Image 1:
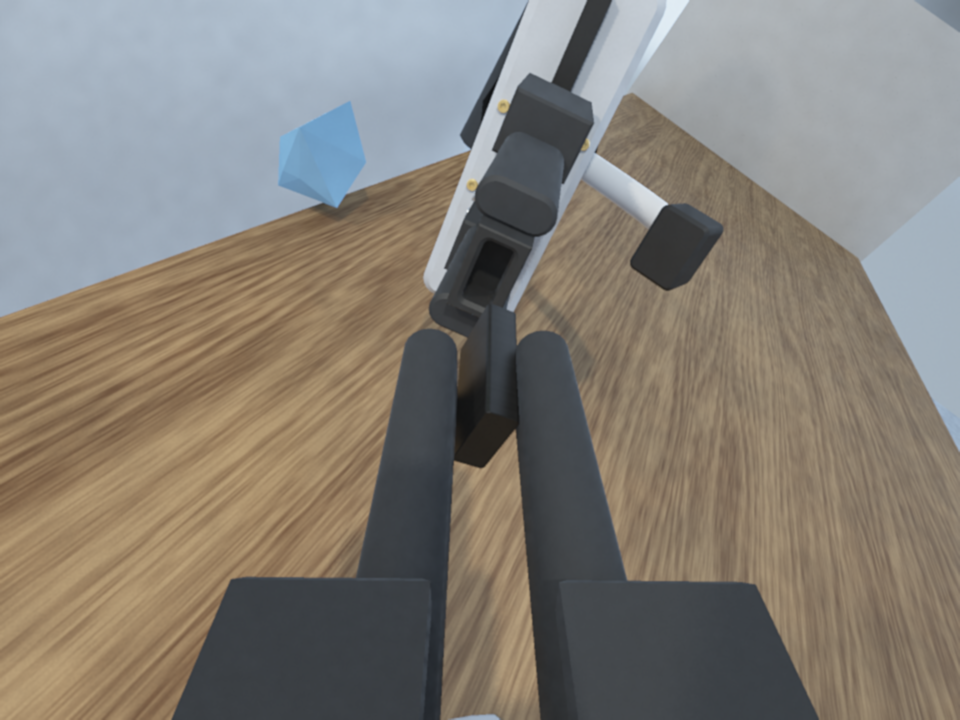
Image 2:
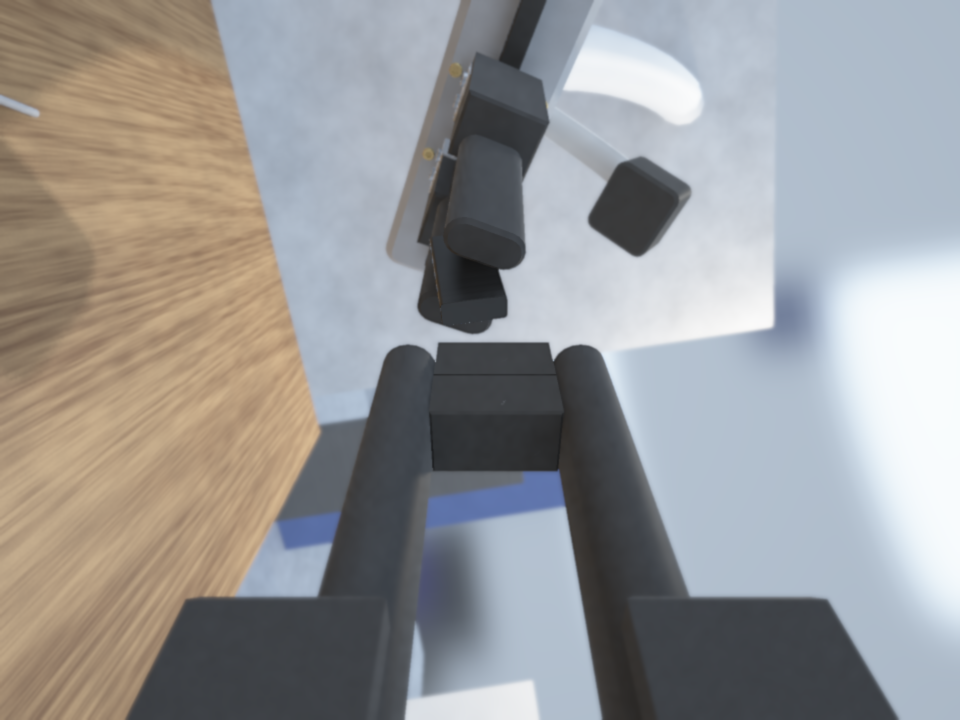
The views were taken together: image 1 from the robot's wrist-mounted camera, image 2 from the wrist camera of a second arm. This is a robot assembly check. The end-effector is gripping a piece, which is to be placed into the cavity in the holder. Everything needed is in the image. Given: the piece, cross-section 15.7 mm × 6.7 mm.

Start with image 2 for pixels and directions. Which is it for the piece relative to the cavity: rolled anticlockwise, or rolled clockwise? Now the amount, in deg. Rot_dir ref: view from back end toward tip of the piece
clockwise, 3°

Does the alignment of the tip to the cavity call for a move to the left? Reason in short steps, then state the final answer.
Tip at (474, 311), cavity at (493, 369)
Gap along the axis ≈ 17.8 mm
Pushed straight in, it lands at (473, 350)
Its miss has a component of 19.0 px to the left
Scale that way ≈ 4.83 px/mm
Offset = 19.0 / 4.83 = 3.9 mm
Answer: no

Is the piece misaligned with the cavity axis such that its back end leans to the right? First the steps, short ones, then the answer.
Tip at (474, 311)
20 mm back along its center line: (463, 263)
If it were straight, that would be at (475, 276)
The difference has a component of 11.1 px to the left
At about 3.84 px/mm, that's 11.1 / 3.84 = 2.9 mm
Its back end leans asin(2.9 / 20) = 8° that way, so its tip points to the right
Answer: no

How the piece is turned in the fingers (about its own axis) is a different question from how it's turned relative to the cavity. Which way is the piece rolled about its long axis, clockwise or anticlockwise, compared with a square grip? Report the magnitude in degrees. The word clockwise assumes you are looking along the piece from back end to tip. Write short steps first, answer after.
Across its tip, its midline runs from (441, 315) to (507, 307)
Square in the fingers, that would run from (442, 304) to (505, 317)
So it's rolled about 23° clockwise
Answer: clockwise, 23°

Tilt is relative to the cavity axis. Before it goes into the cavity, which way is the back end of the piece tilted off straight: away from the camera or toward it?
The back end is tilted 11° toward the camera.

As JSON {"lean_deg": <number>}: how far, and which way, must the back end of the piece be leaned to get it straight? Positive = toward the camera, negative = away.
{"lean_deg": -11}

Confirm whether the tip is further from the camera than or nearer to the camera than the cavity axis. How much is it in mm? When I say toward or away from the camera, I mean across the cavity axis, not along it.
nearer, 4.6 mm

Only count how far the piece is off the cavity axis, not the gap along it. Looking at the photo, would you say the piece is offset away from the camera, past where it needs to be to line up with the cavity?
No
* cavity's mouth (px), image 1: (487, 276)
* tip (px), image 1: (487, 333)
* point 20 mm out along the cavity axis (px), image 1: (473, 314)
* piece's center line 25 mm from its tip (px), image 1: (485, 422)
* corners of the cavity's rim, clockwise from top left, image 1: (485, 239), (516, 253), (488, 311), (459, 298)
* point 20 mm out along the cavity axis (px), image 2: (491, 324)
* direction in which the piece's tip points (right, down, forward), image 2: [0.15, 0.67, -0.73]
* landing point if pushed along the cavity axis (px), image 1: (497, 298)

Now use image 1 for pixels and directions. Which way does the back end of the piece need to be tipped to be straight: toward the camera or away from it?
The back end needs to be tipped toward the camera.

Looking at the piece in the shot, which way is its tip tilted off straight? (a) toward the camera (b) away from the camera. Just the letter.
a
